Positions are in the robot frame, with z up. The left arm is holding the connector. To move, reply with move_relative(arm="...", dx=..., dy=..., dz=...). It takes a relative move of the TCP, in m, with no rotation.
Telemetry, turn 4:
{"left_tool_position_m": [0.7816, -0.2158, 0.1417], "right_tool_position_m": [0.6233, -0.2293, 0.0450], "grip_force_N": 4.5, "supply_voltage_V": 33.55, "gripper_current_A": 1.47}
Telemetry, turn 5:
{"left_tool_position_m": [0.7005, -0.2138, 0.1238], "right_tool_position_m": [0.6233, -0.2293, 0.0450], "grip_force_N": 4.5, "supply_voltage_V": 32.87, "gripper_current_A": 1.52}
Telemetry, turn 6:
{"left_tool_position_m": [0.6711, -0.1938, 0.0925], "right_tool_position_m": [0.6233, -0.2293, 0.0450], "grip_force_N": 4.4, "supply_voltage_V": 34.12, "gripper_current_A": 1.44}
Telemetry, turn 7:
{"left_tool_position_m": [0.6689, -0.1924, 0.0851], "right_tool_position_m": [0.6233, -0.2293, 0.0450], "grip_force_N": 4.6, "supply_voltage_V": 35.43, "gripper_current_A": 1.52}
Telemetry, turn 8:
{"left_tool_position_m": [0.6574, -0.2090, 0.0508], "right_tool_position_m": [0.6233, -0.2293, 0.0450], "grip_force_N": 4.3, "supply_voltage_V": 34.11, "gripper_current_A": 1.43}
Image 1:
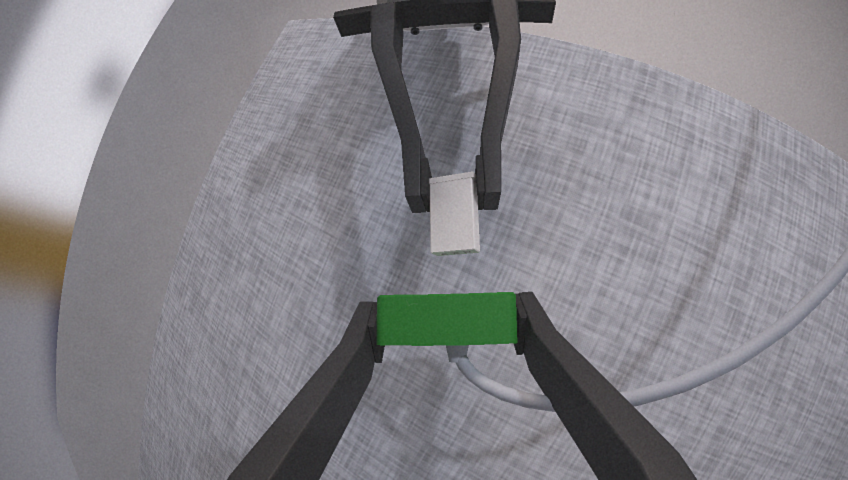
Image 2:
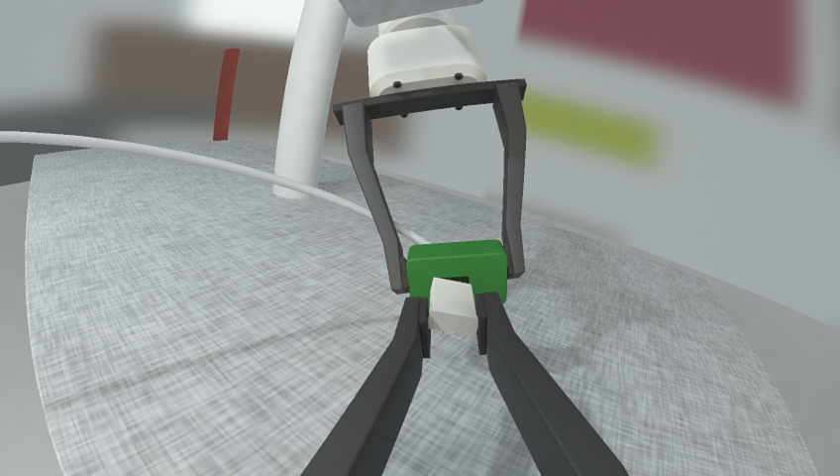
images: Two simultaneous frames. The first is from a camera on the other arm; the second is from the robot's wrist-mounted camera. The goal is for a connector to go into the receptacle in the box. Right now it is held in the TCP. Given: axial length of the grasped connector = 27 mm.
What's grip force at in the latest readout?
4.3 N
